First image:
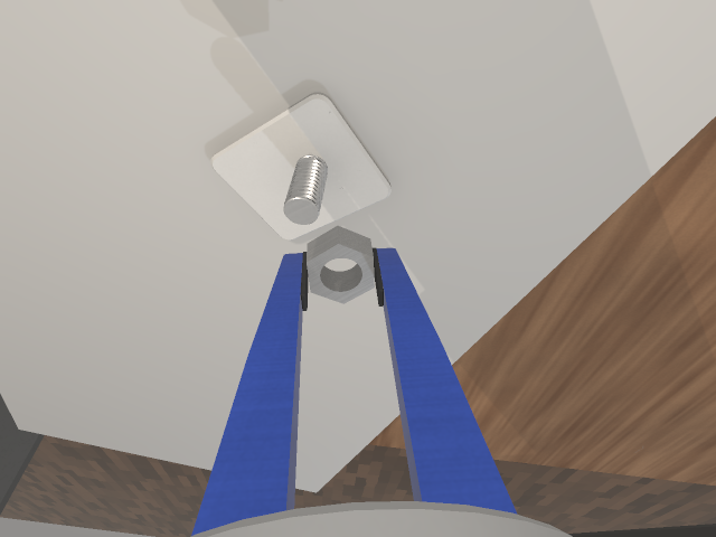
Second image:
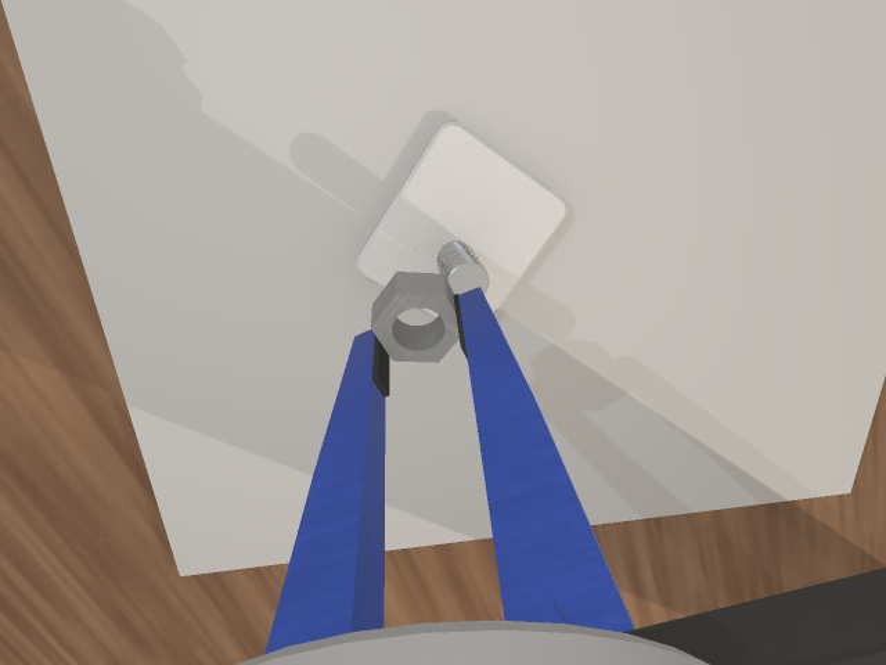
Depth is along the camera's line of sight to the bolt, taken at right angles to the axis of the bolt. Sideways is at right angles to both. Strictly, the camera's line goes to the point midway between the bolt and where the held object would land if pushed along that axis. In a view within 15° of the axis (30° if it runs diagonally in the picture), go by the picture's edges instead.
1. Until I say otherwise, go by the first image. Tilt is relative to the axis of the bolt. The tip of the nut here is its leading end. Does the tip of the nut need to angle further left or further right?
Further right
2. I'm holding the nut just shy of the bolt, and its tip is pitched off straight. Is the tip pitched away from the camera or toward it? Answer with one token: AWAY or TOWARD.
AWAY
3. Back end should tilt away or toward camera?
away
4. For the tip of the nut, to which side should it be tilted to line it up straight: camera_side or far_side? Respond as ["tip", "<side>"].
["tip", "camera_side"]
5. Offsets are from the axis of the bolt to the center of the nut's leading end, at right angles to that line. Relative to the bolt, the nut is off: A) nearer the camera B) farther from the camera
B
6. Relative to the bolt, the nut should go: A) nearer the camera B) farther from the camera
A
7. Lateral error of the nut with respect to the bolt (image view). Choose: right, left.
Right
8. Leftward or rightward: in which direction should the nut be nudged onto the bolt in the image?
Leftward
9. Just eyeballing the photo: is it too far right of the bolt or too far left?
It's too far right.
